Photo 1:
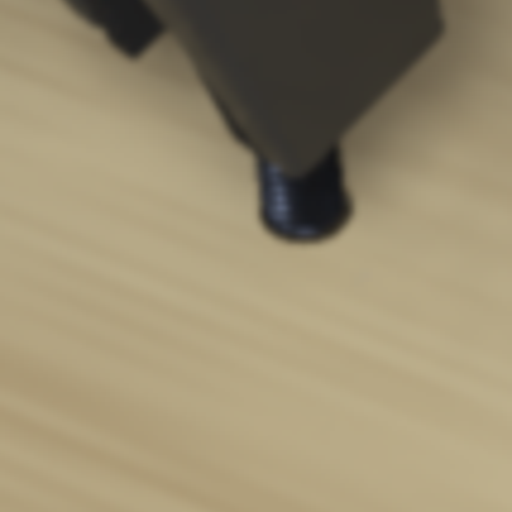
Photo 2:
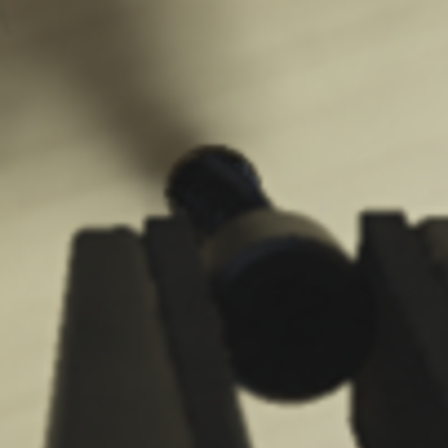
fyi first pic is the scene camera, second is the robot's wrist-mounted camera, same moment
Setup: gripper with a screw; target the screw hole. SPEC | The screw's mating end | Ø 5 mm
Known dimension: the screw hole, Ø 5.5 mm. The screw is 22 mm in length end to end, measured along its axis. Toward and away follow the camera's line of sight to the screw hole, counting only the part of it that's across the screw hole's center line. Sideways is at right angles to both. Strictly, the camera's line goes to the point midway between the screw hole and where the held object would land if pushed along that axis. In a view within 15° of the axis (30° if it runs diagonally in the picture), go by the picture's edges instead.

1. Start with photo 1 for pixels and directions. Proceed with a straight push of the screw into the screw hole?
Yes. It's lined up and straight, so push it straight in.
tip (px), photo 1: (303, 206)
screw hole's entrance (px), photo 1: (306, 209)
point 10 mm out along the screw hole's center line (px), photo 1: (292, 88)
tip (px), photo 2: (212, 194)
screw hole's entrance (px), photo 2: (213, 192)
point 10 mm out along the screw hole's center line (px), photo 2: (245, 244)
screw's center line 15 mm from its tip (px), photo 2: (263, 276)
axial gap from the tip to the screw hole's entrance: 0 mm
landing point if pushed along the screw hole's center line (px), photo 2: (211, 194)
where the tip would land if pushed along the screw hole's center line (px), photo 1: (303, 208)
